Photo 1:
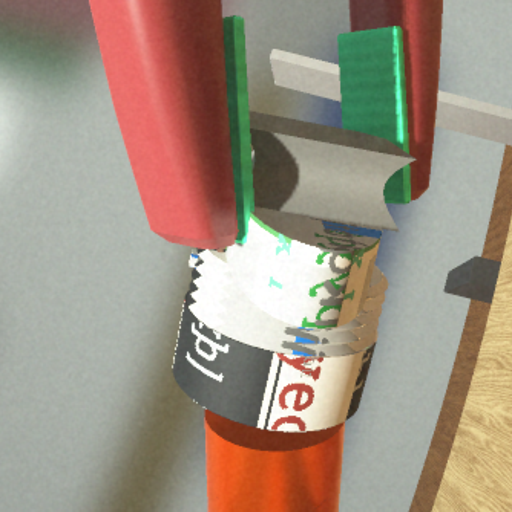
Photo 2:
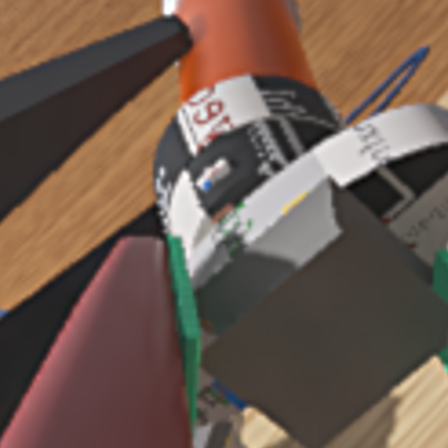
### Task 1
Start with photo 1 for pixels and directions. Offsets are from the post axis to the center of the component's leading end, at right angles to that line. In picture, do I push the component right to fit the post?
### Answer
Yes

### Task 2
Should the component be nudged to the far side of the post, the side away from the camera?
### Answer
Yes

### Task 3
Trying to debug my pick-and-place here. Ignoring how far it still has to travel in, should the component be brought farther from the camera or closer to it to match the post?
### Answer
Farther

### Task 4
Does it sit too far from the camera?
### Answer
No.

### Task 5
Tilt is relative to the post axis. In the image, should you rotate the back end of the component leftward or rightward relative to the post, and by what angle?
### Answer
Leftward, 10°

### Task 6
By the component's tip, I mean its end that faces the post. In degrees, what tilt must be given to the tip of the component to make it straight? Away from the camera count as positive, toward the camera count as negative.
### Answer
+3°

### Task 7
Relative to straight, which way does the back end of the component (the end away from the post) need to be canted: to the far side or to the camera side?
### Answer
Camera side

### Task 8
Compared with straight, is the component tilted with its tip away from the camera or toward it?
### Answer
It's tilted with its tip toward the camera.
